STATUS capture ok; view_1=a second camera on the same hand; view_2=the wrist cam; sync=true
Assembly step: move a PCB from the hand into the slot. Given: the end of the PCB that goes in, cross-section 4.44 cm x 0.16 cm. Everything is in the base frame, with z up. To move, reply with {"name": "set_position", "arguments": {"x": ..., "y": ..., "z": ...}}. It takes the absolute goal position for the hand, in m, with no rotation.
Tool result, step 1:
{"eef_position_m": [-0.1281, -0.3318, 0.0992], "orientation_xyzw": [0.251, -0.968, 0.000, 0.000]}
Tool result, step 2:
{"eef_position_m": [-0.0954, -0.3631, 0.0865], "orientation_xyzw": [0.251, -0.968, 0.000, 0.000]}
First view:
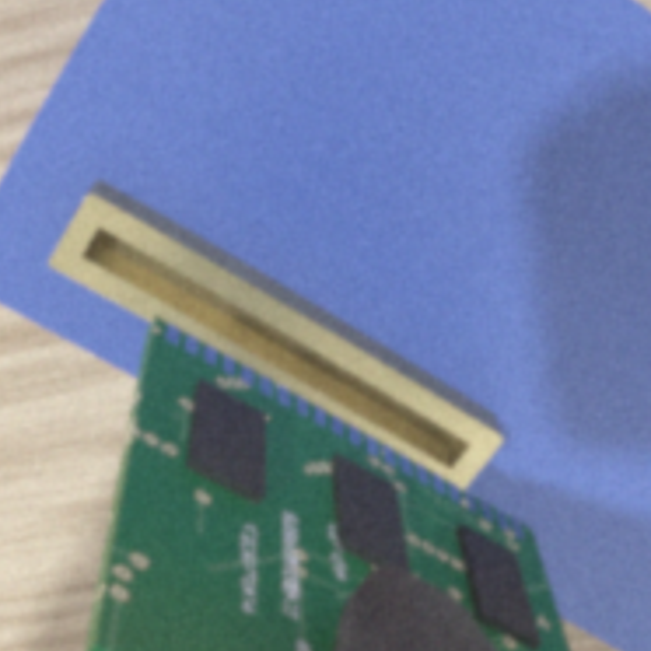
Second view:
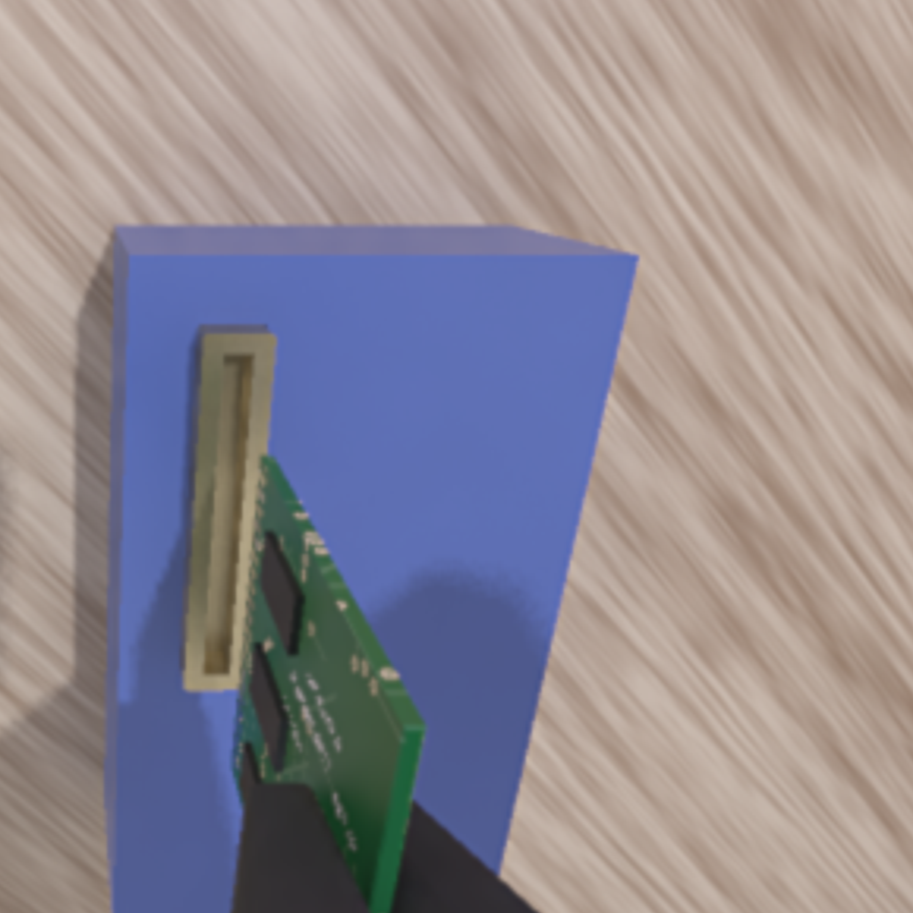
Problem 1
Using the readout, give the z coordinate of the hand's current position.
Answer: 0.0865
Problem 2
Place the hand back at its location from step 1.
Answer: {"name": "set_position", "arguments": {"x": -0.1281, "y": -0.3318, "z": 0.0992}}
